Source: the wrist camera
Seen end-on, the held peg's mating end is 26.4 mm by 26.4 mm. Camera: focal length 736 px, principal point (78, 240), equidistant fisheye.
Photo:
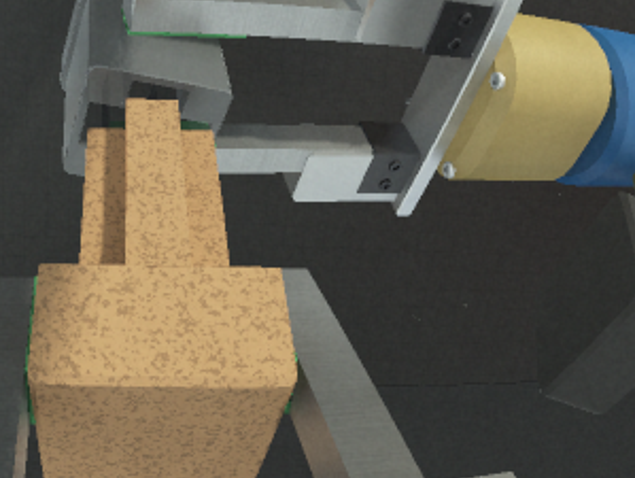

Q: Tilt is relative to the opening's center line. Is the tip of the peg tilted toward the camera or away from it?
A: away
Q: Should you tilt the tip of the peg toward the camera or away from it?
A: toward
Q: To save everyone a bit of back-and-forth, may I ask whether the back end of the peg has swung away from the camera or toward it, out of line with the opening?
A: Toward
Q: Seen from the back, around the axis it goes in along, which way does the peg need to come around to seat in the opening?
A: Clockwise
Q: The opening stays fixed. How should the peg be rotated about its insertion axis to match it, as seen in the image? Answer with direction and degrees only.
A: clockwise 13 degrees
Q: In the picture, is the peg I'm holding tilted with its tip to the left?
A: No
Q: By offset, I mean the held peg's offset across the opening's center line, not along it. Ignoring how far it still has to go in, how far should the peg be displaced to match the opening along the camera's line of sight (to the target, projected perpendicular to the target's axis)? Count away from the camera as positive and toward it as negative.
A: +5.2 mm
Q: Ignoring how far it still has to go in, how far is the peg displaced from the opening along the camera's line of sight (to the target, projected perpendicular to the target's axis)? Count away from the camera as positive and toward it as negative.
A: -5.2 mm
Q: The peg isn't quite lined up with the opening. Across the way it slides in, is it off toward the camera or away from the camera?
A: toward
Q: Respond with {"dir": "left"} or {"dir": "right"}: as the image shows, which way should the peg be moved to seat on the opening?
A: {"dir": "left"}
